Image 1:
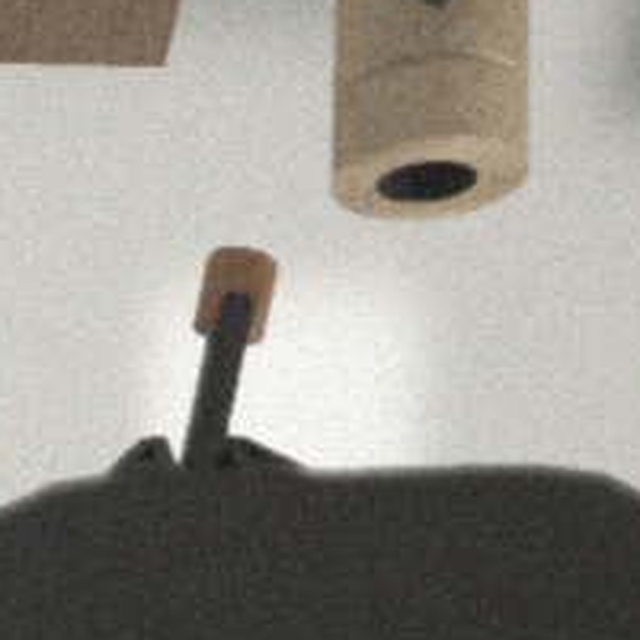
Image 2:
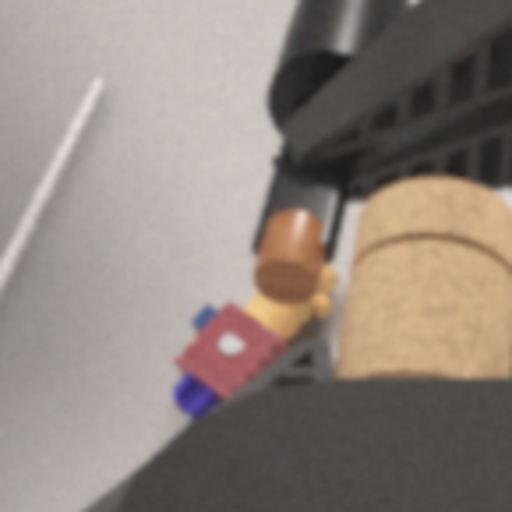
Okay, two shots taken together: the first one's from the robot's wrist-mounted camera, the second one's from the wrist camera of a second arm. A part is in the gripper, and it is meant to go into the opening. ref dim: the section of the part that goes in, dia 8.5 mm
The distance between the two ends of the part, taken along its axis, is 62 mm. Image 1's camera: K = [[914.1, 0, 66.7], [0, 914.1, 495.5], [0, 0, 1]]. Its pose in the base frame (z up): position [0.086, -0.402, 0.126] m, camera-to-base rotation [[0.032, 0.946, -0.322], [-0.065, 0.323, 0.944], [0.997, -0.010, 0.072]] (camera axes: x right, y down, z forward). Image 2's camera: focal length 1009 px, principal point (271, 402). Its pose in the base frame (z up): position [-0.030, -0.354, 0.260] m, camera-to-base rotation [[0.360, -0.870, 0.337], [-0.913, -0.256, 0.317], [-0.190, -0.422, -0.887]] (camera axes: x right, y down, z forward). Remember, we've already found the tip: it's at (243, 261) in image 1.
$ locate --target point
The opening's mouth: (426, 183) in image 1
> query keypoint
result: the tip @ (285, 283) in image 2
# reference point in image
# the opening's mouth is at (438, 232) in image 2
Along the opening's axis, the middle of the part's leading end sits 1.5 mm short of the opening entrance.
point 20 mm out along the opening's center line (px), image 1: (423, 386)
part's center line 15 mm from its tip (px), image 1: (216, 383)
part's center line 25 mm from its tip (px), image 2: (317, 158)
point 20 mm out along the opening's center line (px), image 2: (453, 99)
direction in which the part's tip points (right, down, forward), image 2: [-0.19, 0.77, -0.60]
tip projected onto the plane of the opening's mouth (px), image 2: (283, 293)
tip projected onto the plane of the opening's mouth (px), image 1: (243, 248)
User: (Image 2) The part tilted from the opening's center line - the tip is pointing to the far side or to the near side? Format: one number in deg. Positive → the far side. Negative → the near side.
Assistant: -9.7
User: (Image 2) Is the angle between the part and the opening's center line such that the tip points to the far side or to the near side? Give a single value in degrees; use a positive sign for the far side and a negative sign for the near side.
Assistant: -9.7
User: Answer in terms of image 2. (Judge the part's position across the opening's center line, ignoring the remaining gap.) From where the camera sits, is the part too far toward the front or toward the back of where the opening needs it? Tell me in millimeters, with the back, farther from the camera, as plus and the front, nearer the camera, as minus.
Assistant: +16.2 mm
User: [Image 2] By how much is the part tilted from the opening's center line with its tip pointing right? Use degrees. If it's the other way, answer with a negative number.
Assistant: -1.8
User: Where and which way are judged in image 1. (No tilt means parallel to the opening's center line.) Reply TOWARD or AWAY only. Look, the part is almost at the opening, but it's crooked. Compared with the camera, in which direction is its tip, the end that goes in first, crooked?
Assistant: AWAY
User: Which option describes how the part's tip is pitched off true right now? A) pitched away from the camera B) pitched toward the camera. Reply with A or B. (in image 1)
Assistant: A
